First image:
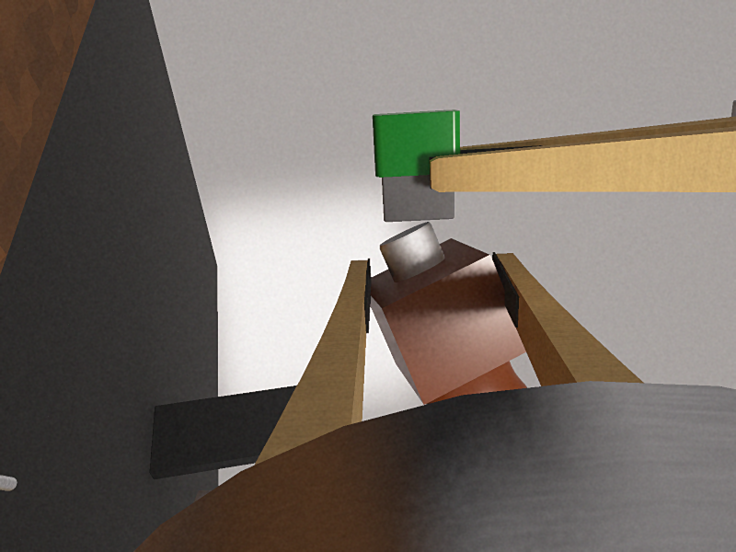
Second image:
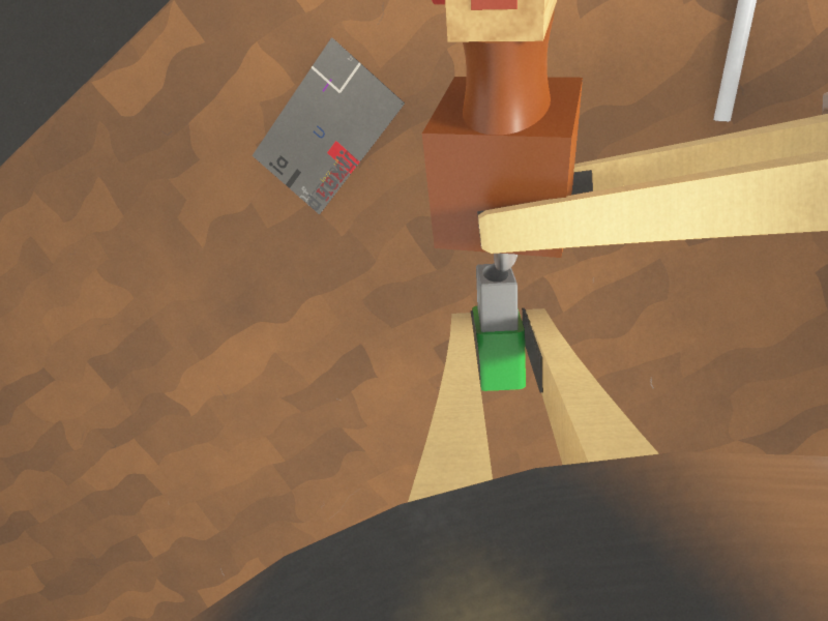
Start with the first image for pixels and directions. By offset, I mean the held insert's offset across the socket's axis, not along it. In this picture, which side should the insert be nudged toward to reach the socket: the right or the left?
It should be nudged toward the right.
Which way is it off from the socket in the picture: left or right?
Left
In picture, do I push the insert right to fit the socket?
Yes
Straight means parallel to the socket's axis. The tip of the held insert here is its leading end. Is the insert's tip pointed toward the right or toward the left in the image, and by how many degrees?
Toward the left, 20°
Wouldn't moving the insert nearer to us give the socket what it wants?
No
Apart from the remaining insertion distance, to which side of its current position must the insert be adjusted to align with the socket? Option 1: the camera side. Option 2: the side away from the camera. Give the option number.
2
